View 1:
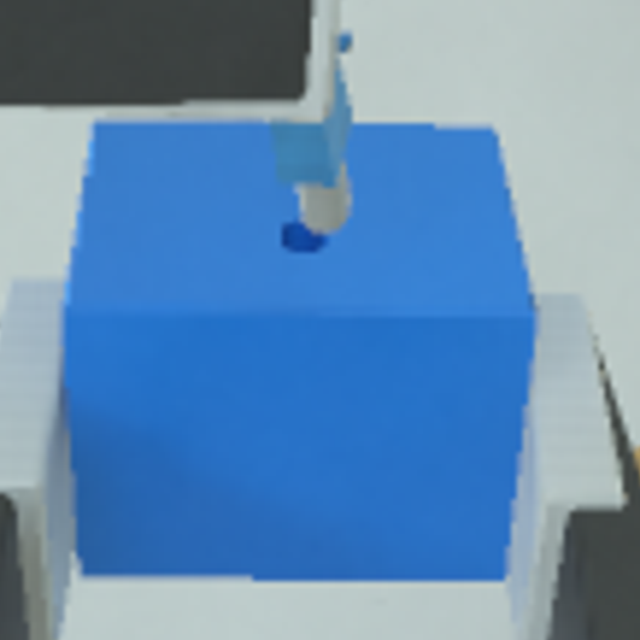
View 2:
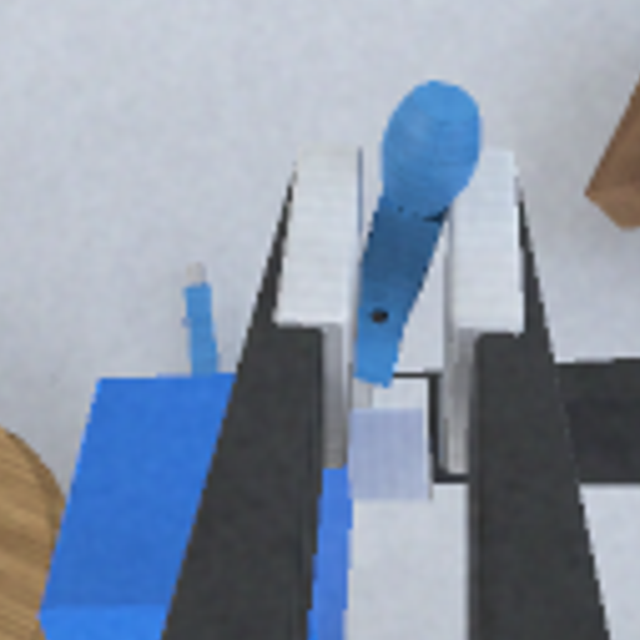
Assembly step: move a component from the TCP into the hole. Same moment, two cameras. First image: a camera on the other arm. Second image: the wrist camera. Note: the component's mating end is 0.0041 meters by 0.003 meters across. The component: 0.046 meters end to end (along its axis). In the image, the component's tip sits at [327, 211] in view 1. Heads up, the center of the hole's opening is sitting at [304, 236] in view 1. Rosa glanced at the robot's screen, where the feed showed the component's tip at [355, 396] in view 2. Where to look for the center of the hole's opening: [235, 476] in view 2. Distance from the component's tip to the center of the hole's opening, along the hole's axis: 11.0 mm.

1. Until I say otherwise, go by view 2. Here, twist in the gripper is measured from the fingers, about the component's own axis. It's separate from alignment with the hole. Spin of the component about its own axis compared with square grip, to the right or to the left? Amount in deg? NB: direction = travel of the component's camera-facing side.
Unclear from this view: probably between 39 degrees left and 6 degrees left. A closer look or another angle would help.
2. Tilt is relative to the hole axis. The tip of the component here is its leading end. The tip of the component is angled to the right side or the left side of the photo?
It is angled to the left side.
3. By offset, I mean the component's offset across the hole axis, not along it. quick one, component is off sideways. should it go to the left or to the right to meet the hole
to the left
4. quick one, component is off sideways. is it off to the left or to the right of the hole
to the right
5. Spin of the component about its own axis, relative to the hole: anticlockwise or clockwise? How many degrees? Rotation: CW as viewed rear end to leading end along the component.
Hard to tell from this view: somewhere between 36 degrees clockwise and 4 degrees clockwise. I'd look again from closer, or from another side.
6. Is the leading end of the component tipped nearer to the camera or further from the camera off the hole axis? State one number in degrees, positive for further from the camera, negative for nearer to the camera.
13
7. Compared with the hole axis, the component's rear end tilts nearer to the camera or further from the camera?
nearer
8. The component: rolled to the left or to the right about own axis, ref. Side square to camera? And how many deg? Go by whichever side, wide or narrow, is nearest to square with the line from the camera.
Can't tell exactly from this view: probably between 7 degrees left and 36 degrees right. I'd look again from closer, or from another side.
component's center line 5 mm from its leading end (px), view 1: [317, 158]
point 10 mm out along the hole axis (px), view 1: [307, 119]
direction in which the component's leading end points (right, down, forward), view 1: [0.11, 0.61, 0.79]
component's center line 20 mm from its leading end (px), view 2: [389, 284]
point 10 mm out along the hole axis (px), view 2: [221, 415]
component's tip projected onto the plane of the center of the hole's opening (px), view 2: [365, 463]
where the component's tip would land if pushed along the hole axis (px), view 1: [322, 347]
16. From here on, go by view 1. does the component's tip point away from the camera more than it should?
yes
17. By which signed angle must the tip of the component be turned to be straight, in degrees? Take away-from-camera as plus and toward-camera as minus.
-16°
